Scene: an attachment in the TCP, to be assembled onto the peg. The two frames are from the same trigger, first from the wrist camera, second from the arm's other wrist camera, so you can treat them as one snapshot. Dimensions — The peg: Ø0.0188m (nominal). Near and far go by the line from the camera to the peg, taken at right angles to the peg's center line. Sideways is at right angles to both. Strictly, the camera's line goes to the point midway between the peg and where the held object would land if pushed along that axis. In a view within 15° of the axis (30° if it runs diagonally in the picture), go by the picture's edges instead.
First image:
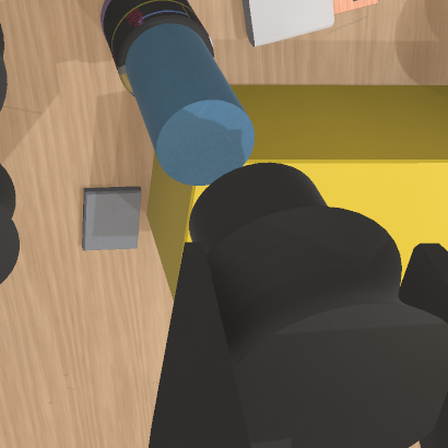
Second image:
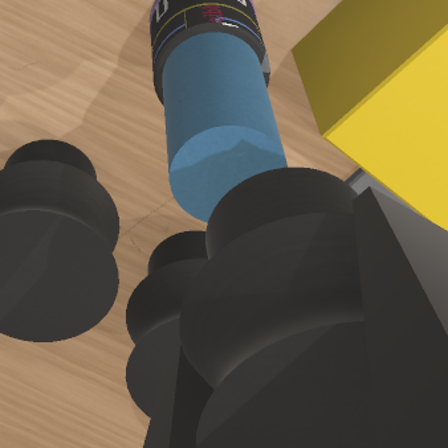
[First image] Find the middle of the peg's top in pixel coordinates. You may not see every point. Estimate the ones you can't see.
(205, 144)
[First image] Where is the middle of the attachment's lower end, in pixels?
(253, 216)
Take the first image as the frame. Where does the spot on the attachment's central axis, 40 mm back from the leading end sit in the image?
(339, 392)
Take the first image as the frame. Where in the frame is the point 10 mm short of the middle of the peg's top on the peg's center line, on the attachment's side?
(218, 171)
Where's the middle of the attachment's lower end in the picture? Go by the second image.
(285, 233)
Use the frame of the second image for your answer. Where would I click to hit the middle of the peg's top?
(228, 176)
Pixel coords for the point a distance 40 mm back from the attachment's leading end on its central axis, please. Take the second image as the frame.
(349, 435)
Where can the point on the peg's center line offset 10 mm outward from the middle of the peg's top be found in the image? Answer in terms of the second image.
(233, 209)
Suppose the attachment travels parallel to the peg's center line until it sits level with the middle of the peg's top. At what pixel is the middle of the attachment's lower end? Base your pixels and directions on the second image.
(270, 172)
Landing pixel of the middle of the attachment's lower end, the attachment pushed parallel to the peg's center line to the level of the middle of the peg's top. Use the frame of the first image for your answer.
(227, 164)
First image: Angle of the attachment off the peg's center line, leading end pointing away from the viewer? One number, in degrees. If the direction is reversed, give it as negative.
-3
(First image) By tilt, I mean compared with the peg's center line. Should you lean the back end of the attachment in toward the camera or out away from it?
toward
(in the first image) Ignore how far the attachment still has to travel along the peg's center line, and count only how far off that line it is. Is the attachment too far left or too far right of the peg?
right
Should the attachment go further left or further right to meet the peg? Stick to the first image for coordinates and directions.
left
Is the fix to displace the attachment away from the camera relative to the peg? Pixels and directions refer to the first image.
No
